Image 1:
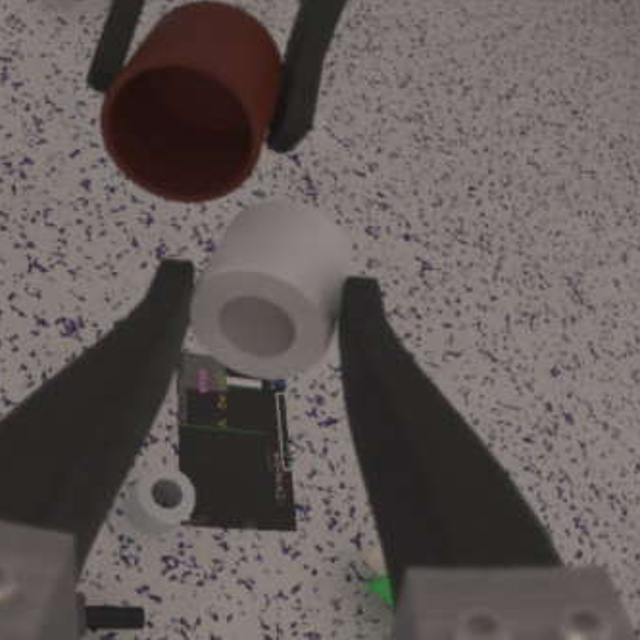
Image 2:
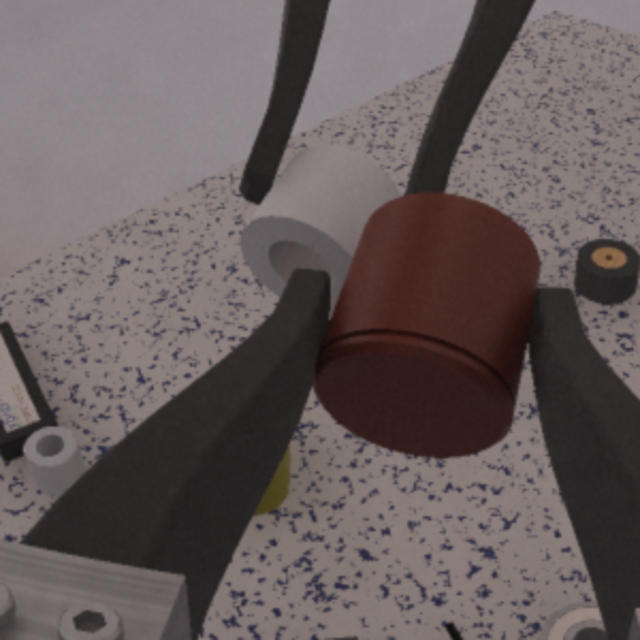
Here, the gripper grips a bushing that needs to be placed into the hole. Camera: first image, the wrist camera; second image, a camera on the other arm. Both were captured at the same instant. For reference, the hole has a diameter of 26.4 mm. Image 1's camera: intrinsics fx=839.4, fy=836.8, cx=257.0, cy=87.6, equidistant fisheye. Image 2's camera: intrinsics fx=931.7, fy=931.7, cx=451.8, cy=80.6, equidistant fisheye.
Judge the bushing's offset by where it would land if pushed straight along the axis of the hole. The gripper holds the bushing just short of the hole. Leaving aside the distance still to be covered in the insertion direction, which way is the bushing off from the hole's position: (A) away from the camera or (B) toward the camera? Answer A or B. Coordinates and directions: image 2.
A
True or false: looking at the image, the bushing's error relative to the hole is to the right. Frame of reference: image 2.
False
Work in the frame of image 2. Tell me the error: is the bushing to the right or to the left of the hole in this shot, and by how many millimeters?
To the left, 23.5 millimeters
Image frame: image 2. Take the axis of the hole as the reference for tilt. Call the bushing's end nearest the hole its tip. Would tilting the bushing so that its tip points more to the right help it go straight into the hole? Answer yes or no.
yes
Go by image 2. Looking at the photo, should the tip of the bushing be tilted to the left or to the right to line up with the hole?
To the right.
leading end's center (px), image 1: [287, 257]
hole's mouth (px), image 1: [179, 133]
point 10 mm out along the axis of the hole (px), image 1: [165, 161]
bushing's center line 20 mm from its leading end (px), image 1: [257, 324]
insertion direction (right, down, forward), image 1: [0.15, -0.43, 0.89]
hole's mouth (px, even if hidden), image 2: [450, 258]
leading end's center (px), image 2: [300, 267]
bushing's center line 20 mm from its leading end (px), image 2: [344, 195]
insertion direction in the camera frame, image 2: [-0.20, 0.61, -0.77]
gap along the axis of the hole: 2.8 mm
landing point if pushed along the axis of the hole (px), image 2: [296, 278]
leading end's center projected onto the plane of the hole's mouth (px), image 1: [289, 248]
